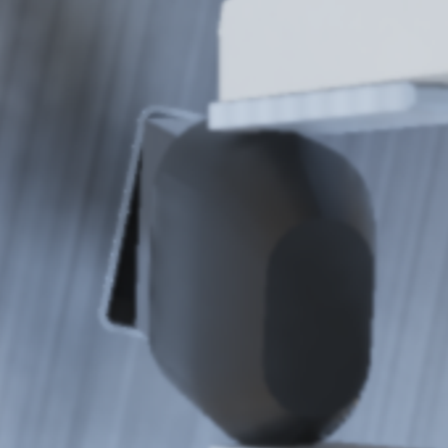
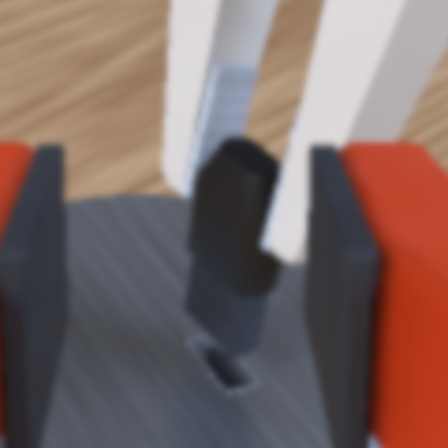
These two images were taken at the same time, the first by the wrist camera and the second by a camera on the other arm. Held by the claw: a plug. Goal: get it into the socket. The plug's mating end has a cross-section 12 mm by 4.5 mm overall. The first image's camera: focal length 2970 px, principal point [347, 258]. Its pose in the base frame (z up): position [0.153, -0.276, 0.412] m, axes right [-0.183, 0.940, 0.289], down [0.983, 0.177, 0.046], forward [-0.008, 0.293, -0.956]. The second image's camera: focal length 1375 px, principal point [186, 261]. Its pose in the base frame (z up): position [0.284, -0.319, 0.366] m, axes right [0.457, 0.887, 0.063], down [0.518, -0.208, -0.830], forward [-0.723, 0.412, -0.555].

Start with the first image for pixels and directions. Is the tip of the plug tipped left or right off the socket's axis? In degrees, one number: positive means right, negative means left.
1
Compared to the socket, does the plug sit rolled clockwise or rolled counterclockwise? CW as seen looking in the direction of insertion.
counterclockwise
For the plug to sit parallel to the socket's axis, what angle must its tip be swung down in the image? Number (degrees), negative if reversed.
6
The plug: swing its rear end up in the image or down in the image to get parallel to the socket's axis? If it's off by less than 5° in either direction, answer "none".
up
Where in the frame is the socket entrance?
[167, 225]
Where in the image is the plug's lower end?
[178, 225]
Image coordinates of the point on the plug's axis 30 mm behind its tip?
[318, 317]
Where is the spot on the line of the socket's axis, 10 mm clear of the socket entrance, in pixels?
[209, 231]
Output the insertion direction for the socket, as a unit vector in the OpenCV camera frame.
[-0.29, -0.05, 0.96]
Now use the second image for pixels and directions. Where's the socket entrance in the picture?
[222, 362]
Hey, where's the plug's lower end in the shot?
[220, 329]
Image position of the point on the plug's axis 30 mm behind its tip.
[250, 156]
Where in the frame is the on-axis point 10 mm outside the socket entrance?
[227, 305]
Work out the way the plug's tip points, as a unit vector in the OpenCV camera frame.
[-0.12, 0.77, 0.63]
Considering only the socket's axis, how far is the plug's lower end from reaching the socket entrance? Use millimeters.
6 mm
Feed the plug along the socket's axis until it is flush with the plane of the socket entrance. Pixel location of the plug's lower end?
[217, 363]
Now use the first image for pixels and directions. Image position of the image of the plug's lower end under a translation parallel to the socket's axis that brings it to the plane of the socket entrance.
[153, 222]
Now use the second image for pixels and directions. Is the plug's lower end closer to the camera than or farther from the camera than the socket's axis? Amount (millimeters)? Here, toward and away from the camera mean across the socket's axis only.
0 mm
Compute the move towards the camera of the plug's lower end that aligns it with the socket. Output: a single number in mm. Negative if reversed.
0
